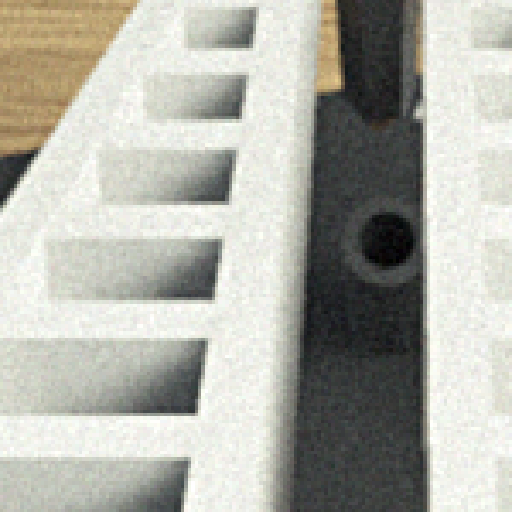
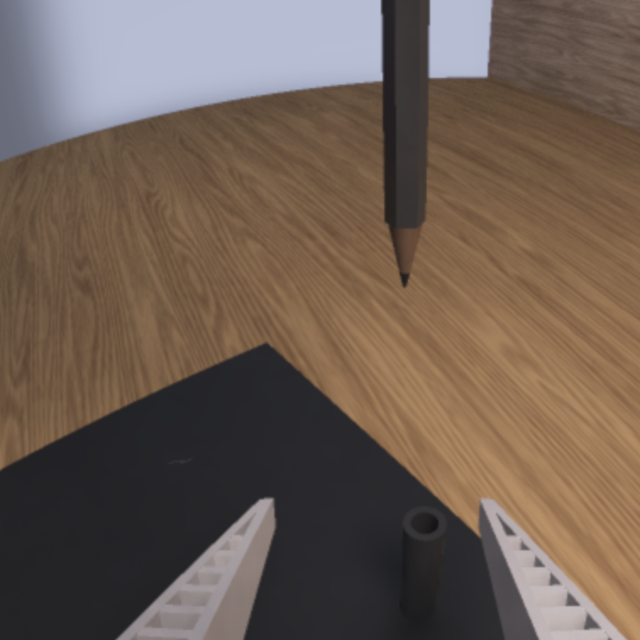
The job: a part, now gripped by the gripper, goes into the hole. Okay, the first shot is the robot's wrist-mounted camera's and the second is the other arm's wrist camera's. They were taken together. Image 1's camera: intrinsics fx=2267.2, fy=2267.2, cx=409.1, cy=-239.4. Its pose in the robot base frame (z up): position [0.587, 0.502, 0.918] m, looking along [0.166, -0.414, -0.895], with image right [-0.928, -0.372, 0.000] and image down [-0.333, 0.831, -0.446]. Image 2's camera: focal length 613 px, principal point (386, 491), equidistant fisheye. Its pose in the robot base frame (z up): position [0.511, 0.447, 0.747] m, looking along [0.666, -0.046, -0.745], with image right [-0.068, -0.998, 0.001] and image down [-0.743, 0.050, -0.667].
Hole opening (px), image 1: (387, 240)
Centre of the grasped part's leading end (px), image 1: (380, 129)
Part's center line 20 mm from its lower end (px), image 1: (379, 70)
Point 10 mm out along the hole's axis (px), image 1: (386, 220)
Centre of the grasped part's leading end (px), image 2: (404, 286)
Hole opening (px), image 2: (424, 523)
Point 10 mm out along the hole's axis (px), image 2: (426, 500)
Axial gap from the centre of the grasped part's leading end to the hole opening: 77.0 mm
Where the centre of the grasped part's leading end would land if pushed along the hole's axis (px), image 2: (398, 533)
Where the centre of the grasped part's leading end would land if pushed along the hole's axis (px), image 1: (387, 301)

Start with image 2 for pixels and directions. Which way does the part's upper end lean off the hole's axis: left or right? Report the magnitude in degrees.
1 degree left

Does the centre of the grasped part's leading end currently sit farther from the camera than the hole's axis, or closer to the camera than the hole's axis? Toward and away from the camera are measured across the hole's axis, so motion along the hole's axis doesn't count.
Closer

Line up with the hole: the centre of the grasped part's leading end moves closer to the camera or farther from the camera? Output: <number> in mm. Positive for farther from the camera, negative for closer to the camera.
4.2

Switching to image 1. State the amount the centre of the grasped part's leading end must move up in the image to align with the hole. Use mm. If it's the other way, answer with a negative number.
8.4
